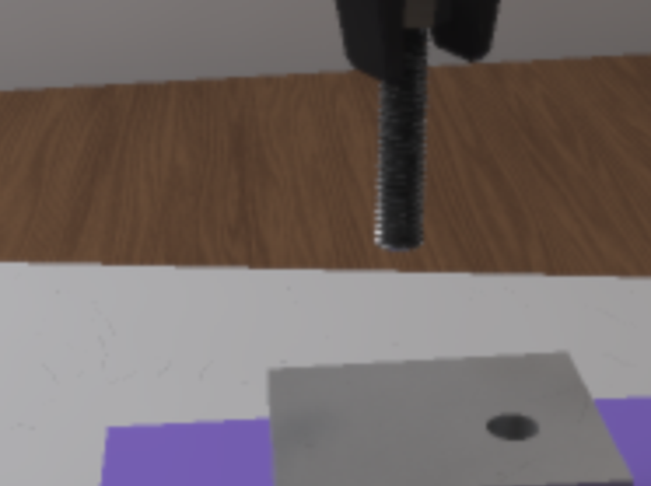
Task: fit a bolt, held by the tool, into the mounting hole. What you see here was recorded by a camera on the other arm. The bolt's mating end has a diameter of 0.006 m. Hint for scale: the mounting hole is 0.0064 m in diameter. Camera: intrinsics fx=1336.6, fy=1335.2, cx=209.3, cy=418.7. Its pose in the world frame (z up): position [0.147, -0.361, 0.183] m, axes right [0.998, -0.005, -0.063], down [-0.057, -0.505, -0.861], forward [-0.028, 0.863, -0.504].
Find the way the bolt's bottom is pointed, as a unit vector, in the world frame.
[-0.02, -0.08, -1.00]

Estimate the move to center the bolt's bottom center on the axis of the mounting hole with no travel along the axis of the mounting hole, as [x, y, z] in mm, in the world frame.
[12.2, -14.1, 0.0]

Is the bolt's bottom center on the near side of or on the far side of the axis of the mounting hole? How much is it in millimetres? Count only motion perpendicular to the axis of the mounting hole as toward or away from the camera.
12 mm to the far side

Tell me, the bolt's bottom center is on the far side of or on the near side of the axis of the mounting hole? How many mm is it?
12 mm to the far side

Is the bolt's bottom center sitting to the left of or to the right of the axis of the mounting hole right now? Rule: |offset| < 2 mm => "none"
left

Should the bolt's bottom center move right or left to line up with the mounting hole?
right

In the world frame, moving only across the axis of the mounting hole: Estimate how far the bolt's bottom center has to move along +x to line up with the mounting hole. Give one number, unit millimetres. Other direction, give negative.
12

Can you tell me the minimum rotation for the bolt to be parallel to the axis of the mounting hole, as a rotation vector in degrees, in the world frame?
[5, -1, 0]

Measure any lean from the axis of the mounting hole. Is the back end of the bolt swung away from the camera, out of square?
Yes

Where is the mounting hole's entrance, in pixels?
(512, 427)

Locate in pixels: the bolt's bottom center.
(399, 244)

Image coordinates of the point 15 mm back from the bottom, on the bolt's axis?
(402, 125)

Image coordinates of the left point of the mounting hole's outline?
(486, 426)

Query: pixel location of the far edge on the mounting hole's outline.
(512, 414)

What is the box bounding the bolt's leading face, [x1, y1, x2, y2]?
[376, 237, 423, 252]

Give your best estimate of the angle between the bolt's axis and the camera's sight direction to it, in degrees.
72

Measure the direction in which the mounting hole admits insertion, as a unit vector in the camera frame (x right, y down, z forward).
[0.06, 0.86, 0.50]

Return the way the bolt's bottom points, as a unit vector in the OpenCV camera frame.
[0.04, 0.90, 0.43]

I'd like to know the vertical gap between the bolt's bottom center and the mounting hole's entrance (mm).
19

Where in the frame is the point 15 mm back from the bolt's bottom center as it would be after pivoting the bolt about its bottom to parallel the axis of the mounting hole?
(400, 127)

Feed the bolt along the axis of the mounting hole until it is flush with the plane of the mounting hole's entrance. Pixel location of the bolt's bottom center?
(398, 378)
